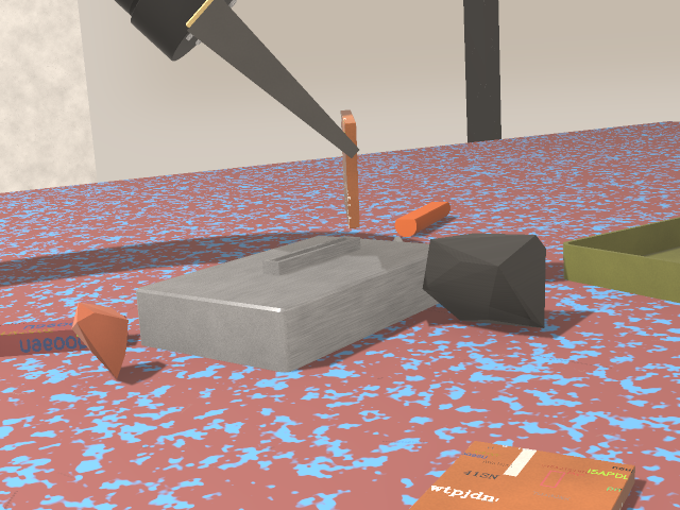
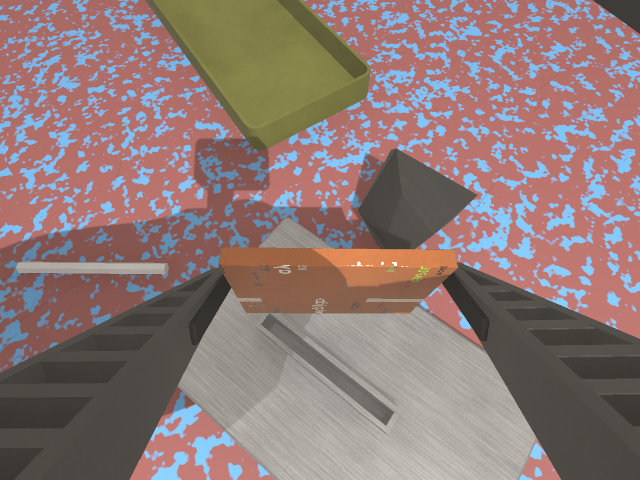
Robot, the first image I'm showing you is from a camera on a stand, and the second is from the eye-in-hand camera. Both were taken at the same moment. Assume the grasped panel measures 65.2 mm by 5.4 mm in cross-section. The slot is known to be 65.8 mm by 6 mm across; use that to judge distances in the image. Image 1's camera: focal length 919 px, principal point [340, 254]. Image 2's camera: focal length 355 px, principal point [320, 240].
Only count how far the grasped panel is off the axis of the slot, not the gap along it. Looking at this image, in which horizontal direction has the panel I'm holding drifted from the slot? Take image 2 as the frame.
To the right.
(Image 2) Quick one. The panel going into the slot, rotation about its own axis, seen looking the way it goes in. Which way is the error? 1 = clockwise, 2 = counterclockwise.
2
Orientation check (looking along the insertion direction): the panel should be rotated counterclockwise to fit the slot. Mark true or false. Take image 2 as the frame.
False
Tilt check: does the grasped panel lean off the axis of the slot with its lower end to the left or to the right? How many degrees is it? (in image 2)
left, 3°
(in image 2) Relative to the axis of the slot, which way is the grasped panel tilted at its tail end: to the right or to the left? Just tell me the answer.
right
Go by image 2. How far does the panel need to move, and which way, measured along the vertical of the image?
20.8 mm toward the bottom
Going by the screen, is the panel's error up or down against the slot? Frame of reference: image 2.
The error is up on the screen.
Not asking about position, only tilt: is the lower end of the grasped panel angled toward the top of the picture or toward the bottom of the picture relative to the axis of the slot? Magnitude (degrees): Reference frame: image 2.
down, 1°
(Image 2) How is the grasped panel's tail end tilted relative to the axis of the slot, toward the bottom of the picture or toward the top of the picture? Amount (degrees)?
up, 1°
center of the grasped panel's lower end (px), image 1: [351, 214]
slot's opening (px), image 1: [313, 248]
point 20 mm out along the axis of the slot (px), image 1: [311, 210]
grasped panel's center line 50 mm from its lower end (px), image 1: [347, 118]
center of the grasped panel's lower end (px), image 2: [328, 306]
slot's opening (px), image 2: [324, 365]
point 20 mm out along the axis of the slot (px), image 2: [324, 360]
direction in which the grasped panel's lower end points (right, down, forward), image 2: [-0.04, 0.44, 0.90]
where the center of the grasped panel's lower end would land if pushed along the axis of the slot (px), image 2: [327, 316]
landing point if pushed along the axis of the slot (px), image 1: [353, 246]
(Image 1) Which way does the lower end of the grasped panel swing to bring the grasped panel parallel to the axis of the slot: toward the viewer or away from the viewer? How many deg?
toward, 3°
